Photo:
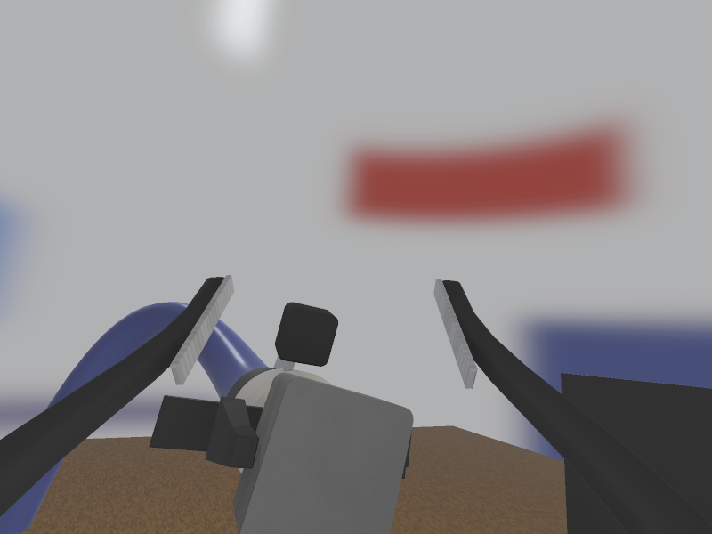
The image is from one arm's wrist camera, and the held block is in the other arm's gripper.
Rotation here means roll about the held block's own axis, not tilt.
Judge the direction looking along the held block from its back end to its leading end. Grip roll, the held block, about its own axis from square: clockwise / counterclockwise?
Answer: counterclockwise
